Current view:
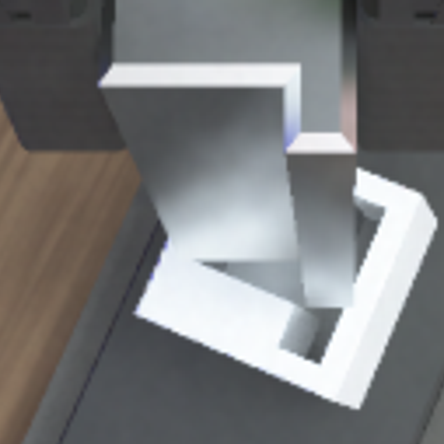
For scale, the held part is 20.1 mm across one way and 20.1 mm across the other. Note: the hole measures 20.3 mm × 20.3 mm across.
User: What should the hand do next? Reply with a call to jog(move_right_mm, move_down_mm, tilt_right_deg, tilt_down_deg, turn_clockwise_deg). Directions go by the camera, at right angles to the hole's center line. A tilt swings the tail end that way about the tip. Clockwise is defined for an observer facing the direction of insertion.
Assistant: jog(-0.4, 2.5, -8, 5, 24)
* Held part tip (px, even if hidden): (268, 223)
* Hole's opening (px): (277, 254)
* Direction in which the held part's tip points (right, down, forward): [0.00, 0.30, 0.95]
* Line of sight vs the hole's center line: 13°
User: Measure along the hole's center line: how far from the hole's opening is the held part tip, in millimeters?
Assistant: Hard to tell when looking along the axis: about 0 to 20 mm. A side view would help.
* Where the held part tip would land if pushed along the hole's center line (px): (280, 233)
